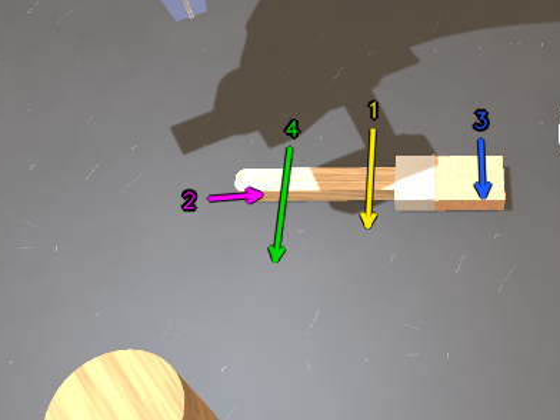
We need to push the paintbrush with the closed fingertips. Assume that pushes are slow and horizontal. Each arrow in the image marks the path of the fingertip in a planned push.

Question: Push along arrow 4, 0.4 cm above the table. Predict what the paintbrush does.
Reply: It slides, and turns counterclockwise by about 35° (seen from above).
